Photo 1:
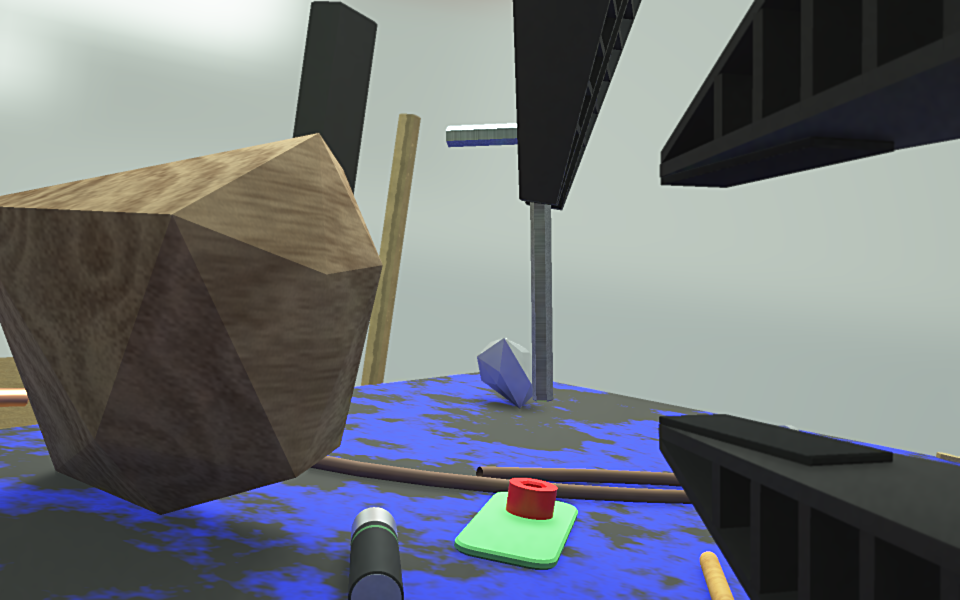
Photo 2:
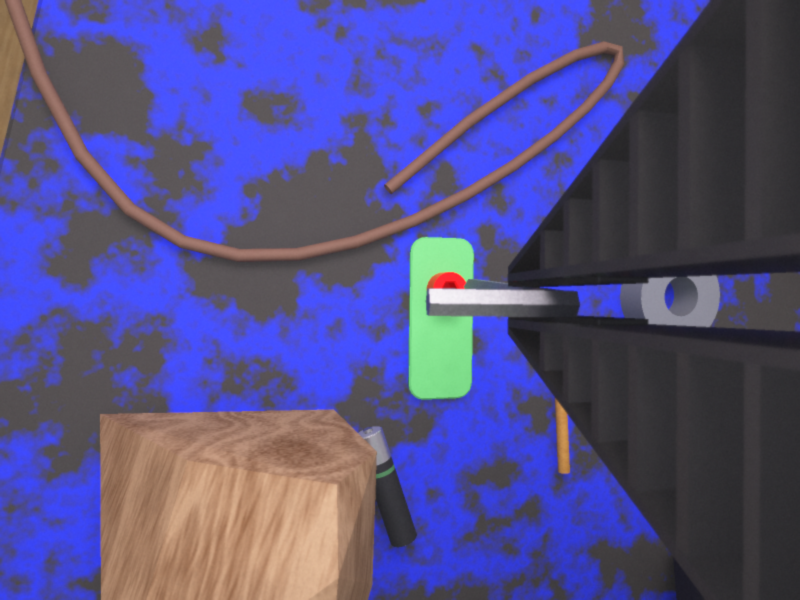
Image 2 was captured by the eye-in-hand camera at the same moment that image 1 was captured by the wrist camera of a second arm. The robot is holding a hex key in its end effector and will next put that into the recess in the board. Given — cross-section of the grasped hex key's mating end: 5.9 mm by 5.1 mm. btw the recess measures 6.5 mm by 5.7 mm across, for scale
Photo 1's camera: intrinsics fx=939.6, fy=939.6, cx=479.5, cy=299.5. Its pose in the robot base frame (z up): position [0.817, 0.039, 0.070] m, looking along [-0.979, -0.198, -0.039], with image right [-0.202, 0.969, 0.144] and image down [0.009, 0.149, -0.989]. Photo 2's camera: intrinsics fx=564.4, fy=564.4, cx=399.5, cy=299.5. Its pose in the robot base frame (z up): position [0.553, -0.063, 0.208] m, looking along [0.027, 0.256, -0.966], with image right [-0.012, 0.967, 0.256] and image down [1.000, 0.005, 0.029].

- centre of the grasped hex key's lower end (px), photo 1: (542, 400)
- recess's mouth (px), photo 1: (533, 484)
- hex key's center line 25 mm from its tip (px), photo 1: (541, 312)
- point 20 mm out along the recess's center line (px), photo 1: (543, 414)
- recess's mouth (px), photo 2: (450, 290)
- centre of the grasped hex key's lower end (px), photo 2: (472, 286)
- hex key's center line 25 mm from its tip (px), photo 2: (492, 290)
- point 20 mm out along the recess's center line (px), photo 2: (470, 290)
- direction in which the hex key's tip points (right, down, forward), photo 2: [-0.10, -0.07, 0.99]
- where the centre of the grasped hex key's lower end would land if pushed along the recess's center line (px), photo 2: (447, 286)
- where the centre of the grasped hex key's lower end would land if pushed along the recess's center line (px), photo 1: (530, 482)
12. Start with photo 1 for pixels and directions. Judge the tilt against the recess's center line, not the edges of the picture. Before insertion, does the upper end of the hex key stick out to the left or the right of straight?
left
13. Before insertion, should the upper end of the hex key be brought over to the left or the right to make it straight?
right
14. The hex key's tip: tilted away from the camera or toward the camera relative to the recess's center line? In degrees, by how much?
away, 1°
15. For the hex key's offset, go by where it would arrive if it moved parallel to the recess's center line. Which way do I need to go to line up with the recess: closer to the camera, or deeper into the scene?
Closer to the camera.
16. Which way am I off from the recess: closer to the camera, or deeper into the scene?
Deeper into the scene.
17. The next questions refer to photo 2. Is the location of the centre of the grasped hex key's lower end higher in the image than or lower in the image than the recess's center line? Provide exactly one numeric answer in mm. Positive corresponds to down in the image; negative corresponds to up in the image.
-1.4
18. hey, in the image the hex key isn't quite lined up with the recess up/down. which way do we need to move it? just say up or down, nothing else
down
